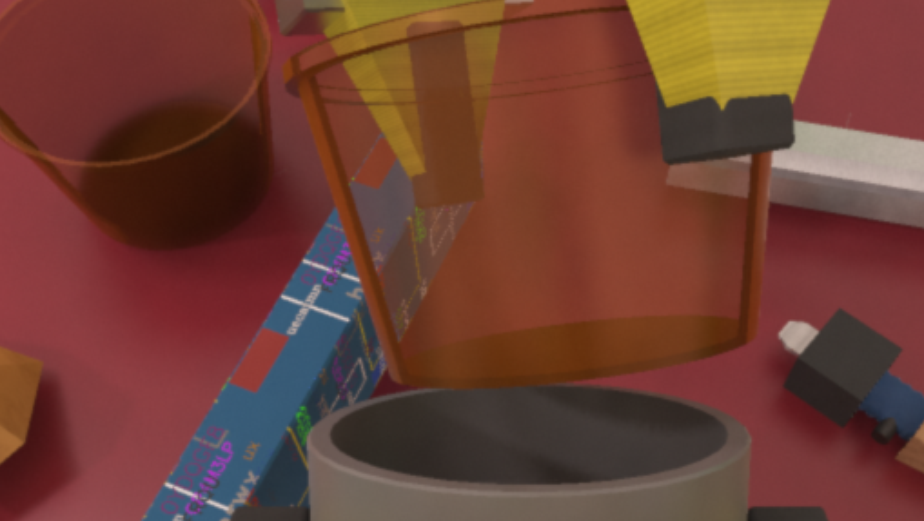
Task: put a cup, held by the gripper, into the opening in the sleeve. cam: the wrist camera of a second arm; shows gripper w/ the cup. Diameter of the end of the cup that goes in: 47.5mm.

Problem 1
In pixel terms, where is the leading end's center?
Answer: [571, 350]
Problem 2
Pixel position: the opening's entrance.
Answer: [528, 425]
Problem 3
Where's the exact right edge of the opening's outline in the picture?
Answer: [725, 426]
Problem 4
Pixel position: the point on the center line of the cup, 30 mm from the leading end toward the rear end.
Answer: [544, 114]
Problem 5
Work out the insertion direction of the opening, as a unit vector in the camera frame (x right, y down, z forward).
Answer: [0.00, 0.98, 0.22]
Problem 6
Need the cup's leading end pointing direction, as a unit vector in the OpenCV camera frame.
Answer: [0.12, 0.98, 0.18]
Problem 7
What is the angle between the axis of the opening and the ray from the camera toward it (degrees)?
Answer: 75.8°
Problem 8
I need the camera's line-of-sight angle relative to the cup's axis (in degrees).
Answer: 81.9°
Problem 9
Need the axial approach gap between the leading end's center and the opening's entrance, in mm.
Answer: 9.5 mm
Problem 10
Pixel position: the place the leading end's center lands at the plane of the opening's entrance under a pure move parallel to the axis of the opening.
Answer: [571, 421]
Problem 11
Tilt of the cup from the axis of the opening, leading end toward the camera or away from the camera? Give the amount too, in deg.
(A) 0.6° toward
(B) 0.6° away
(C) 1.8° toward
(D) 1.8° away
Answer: C
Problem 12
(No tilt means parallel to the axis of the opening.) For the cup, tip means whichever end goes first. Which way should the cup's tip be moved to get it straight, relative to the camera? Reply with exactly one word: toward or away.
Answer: away
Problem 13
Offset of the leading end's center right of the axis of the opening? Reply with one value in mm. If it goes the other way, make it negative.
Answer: +5.5
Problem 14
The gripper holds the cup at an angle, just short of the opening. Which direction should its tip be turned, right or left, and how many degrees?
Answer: Left, 7.1 degrees
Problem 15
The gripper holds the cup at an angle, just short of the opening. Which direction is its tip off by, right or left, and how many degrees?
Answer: Right, 7.1 degrees
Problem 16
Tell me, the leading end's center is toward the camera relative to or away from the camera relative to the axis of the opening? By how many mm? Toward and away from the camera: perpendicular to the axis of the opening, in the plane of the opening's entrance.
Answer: Away, 2.4 mm
